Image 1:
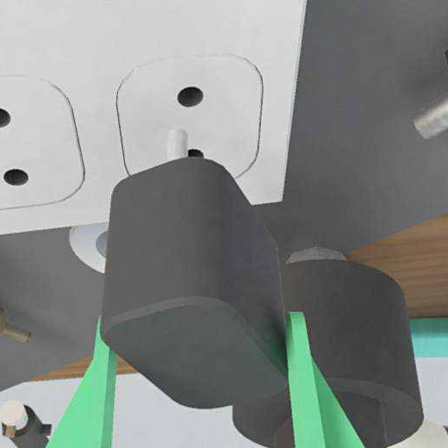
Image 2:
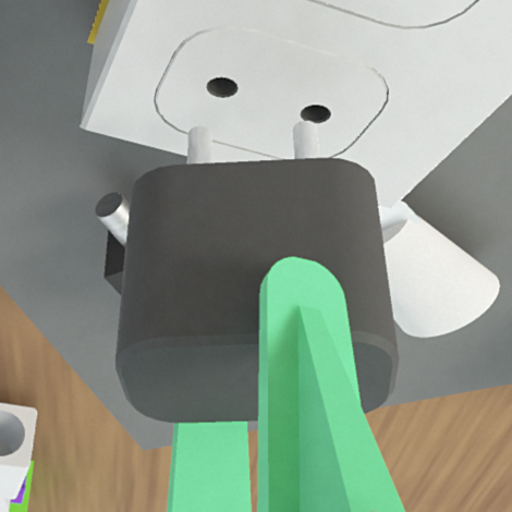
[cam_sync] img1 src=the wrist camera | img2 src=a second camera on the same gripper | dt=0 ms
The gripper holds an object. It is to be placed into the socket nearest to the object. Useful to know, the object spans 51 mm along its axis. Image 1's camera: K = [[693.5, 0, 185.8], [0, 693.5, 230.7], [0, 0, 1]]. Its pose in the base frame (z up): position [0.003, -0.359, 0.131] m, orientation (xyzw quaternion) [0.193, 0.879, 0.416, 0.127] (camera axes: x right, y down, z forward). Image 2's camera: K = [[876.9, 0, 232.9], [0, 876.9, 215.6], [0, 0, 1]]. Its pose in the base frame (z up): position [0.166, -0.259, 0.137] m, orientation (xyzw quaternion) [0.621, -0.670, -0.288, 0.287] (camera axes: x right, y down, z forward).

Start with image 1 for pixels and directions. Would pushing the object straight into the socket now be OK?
Not yet. Swing the object's rear end 7.3 degrees to the right, pivoting on its leading end. Roll it 25.4 degrees clockwise, as seen from its rear end. Shift the object 3 mm toward the viewer. Then guide it straight in.
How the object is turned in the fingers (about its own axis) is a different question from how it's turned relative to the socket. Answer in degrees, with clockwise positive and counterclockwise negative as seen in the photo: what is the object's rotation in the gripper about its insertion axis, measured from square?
-25.4°
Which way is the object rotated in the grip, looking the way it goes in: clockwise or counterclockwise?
counterclockwise
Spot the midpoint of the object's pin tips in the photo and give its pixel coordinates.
[197, 161]
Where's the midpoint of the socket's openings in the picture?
[191, 128]
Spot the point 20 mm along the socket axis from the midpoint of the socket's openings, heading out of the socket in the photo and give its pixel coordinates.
[203, 192]
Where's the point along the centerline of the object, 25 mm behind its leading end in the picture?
[198, 248]
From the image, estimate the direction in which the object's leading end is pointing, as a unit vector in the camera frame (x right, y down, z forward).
[0.00, -0.78, 0.62]
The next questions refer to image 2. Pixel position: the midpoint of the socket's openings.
[269, 101]
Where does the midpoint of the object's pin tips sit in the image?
[252, 129]
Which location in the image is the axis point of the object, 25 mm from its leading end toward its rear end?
[254, 239]
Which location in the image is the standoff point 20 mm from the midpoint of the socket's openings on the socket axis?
[267, 190]
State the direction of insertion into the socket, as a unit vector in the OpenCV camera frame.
[0.04, -0.85, 0.52]
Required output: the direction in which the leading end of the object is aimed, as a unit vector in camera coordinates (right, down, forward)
[0.00, -0.78, 0.62]
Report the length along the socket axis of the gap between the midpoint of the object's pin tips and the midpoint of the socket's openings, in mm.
8
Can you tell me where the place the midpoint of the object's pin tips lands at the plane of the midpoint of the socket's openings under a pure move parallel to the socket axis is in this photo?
[253, 97]
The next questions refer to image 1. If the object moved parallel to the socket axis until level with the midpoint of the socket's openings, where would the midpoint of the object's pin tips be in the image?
[192, 138]
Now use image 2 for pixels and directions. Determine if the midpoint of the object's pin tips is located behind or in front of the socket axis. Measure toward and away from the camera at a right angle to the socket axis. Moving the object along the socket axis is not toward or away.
In front
